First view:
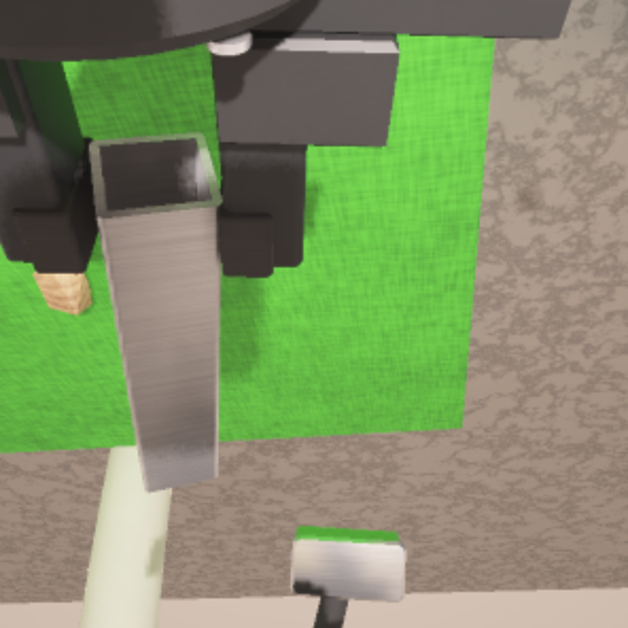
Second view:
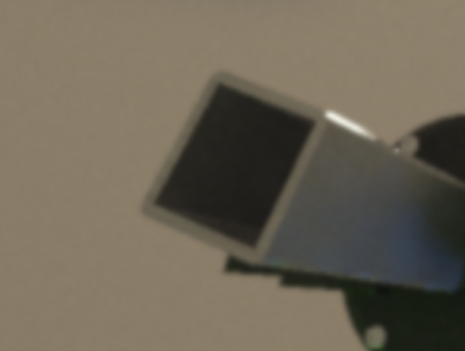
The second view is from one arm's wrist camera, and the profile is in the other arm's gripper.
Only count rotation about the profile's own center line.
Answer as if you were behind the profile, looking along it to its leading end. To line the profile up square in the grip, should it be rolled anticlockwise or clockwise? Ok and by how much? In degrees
15.7° clockwise
